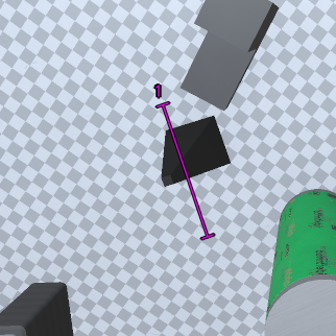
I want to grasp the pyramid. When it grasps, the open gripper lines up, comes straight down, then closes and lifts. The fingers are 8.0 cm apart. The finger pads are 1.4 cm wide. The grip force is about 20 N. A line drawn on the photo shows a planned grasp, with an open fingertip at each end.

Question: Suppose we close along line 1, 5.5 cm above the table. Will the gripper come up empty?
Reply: No
